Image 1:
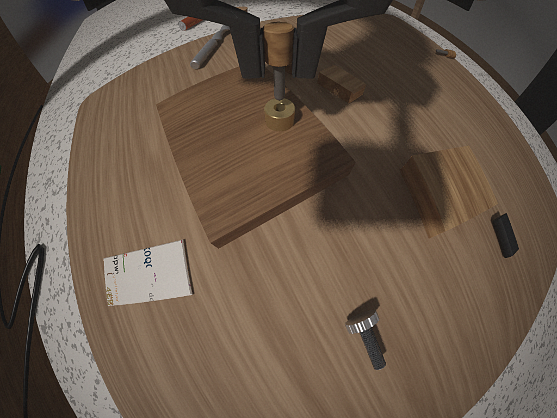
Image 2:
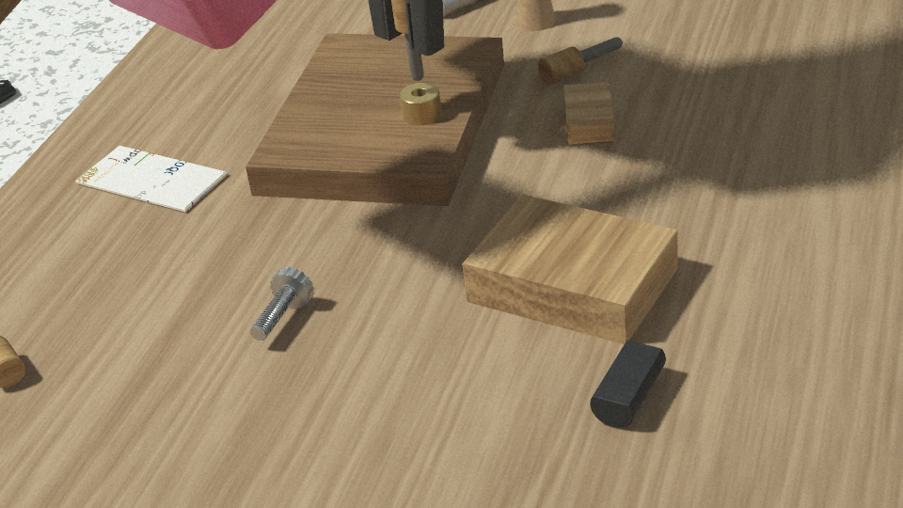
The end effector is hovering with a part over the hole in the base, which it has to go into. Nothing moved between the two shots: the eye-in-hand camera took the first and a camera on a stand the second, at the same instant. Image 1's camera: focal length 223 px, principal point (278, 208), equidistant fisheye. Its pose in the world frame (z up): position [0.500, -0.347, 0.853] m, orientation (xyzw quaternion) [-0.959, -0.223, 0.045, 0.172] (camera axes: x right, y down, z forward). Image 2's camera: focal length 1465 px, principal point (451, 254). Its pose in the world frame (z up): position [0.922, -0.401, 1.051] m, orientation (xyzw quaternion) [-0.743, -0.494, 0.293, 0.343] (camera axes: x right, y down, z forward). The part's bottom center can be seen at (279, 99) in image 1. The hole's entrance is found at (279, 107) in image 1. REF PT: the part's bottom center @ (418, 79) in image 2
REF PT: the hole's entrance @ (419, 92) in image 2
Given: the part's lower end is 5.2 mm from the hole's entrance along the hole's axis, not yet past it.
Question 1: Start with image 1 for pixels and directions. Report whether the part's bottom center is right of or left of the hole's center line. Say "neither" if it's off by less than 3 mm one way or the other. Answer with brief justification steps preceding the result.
Bottom at (279, 99), hole at (279, 107)
Gap along the axis ≈ 5.2 mm
Pushed straight in, it lands at (279, 106)
Its miss has a component of 0.0 px left
Scale that way ≈ 2.07 px/mm
Offset = 0.0 / 2.07 = 0.0 mm
Final answer: neither
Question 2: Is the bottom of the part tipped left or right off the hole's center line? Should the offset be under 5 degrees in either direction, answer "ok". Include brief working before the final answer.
Bottom at (279, 99)
30 mm back along its center line: (278, 43)
If it were straight, that would be at (279, 43)
The difference has a component of 0.7 px left
At about 2.7 px/mm, that's 0.7 / 2.7 = 0.3 mm
Its top leans asin(0.3 / 30) = 1° that way, so its bottom points right
Final answer: ok
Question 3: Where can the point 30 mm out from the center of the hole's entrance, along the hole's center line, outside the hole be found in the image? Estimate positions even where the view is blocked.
(279, 54)
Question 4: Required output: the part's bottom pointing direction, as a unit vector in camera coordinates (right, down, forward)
[0.02, 0.34, 0.94]
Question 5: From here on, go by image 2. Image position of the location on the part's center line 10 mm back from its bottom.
(414, 56)
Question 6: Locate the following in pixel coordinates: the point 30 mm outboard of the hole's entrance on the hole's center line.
(410, 20)
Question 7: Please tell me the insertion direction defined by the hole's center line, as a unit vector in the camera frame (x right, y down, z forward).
[0.10, 0.80, 0.59]
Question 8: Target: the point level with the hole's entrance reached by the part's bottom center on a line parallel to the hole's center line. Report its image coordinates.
(419, 92)
